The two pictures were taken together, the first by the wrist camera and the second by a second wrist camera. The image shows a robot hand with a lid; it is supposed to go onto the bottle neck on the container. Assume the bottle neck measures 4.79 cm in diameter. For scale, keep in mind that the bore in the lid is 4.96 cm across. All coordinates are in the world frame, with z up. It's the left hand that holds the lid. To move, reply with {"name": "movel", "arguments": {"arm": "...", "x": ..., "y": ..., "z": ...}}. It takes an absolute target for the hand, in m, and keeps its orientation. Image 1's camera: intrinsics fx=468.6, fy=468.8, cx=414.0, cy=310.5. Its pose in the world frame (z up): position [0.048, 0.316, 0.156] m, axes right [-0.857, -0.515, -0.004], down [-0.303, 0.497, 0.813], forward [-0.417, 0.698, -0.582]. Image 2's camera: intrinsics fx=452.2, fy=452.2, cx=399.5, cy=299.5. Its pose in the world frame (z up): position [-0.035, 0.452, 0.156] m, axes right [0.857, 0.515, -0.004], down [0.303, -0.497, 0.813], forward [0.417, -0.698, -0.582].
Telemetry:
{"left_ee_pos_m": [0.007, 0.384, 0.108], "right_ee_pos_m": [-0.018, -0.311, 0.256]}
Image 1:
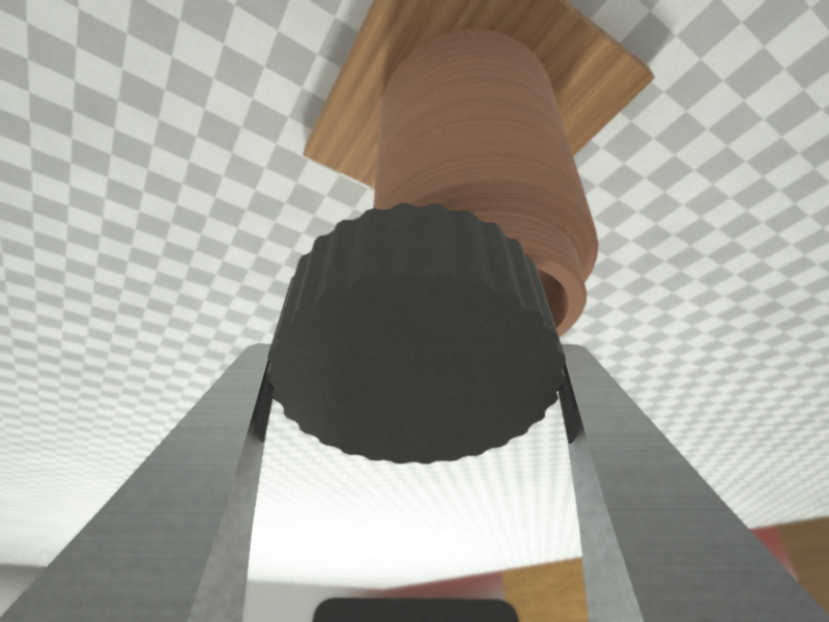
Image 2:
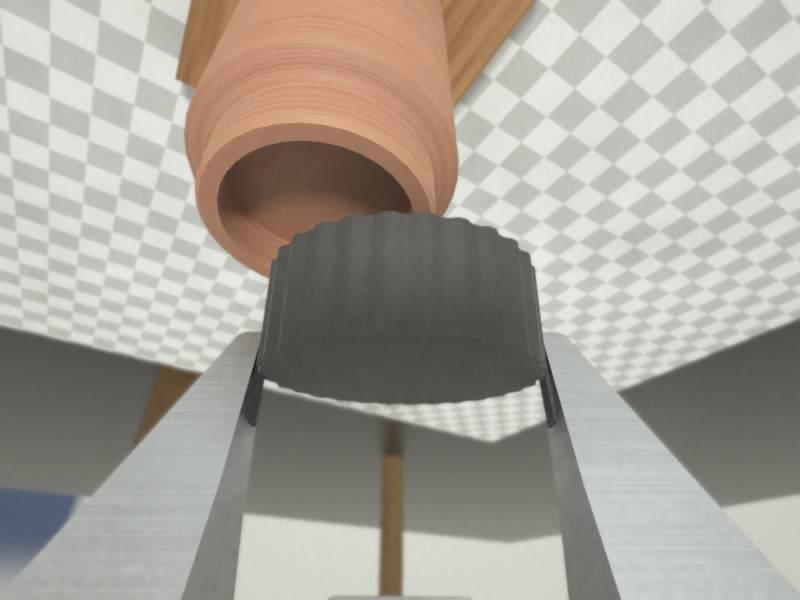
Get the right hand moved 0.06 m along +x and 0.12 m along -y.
{"name": "movel", "arguments": {"arm": "right", "x": 0.042, "y": -0.431, "z": 0.256}}
